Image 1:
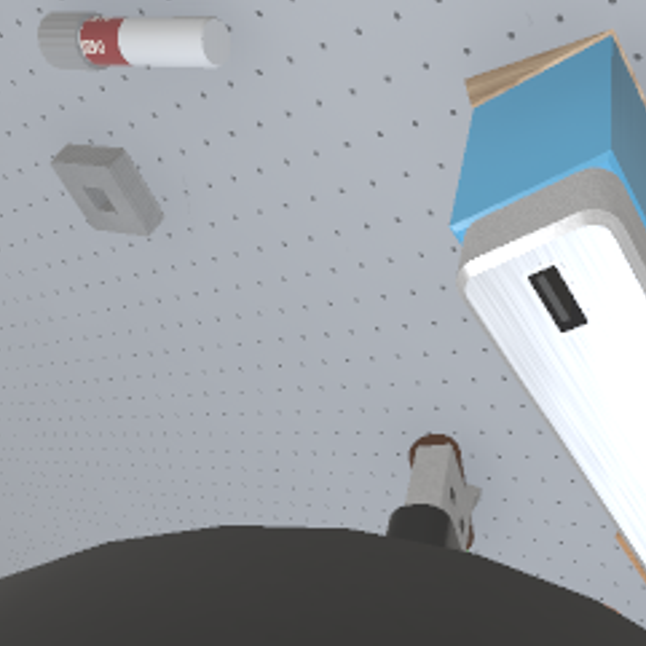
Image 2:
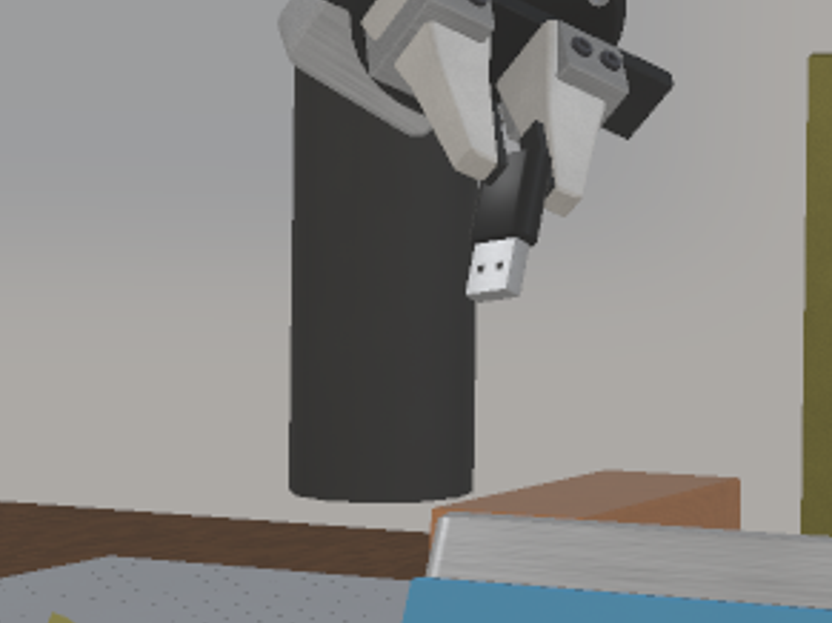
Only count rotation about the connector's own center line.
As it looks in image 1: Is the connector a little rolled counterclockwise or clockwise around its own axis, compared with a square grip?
counterclockwise

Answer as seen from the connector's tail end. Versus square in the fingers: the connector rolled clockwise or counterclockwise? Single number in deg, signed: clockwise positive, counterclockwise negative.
-16

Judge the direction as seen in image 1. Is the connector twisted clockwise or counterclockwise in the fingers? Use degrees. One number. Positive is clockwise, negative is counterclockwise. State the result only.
-16

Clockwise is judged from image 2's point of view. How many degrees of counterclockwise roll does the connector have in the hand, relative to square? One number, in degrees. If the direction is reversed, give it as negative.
-16
